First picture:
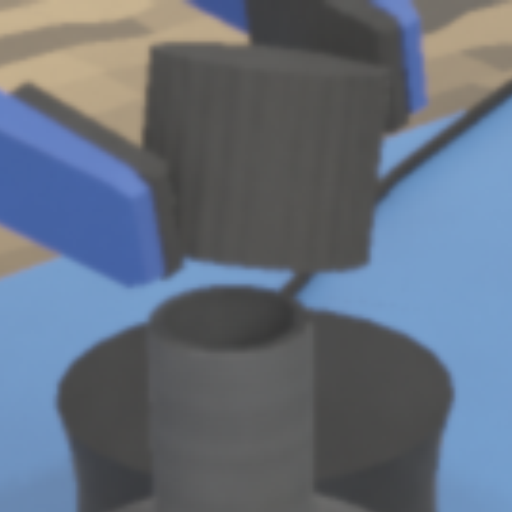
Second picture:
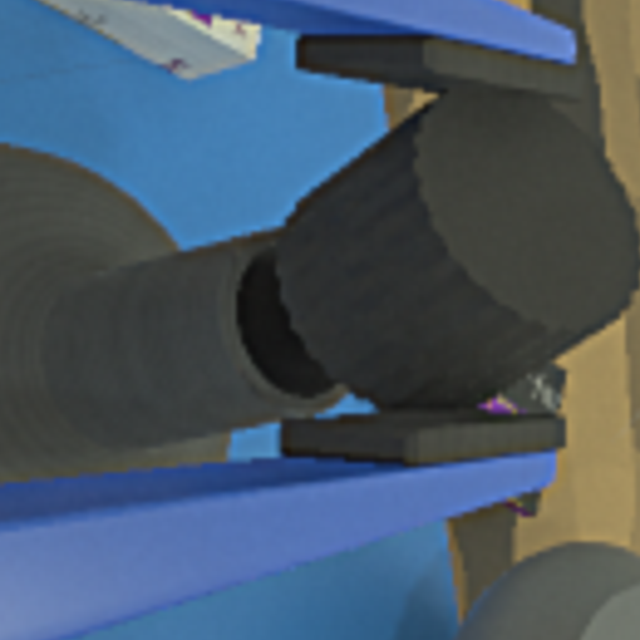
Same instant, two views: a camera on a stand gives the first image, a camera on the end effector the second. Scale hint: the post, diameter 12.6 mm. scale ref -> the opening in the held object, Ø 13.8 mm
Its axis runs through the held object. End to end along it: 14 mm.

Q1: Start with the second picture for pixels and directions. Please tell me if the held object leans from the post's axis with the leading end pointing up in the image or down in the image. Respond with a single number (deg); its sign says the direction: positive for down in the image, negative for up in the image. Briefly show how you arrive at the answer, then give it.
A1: Leading end at [397, 300]
10 mm back along its center line: [494, 232]
If it were straight, that would be at [518, 271]
The difference has a component of 43.9 px up in the image
At about 15.84 px/mm, that's 43.9 / 15.84 = 2.8 mm
Its back end leans asin(2.8 / 10) = 16° that way, so its leading end points down in the image
=> 16
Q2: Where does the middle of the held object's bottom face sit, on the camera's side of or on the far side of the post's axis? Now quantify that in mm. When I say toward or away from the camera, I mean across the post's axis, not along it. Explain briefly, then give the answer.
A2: The second picture: leading end at [397, 300], post at [298, 320]
The first picture: leading end at [251, 250], post at [229, 317]
Let g be the gap along the axis, d the offset away from the second picture's camera, and s the offset downward in the second picture
s ≈ 0.2 mm
In the second picture it looks 6.1 mm out along the axis: 0.72 g + 0.7 d = 6.1
In the first picture it looks 4.9 mm out along the axis: 0.9 g - 0.28 d - 0.32 s = 4.9
Solving: g = 6.2 mm, d = 2.3 mm
=> far side, 2.3 mm
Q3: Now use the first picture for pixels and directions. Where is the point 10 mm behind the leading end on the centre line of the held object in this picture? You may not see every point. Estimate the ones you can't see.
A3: [265, 113]
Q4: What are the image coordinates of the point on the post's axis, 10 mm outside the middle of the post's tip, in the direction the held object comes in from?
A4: [227, 193]
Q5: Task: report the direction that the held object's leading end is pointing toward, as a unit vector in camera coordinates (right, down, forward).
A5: [-0.10, 0.93, 0.36]
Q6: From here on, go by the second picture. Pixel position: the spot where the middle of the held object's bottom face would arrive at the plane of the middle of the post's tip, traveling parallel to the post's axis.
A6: [325, 316]
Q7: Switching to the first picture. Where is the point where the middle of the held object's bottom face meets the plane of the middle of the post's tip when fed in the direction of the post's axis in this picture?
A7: [252, 327]
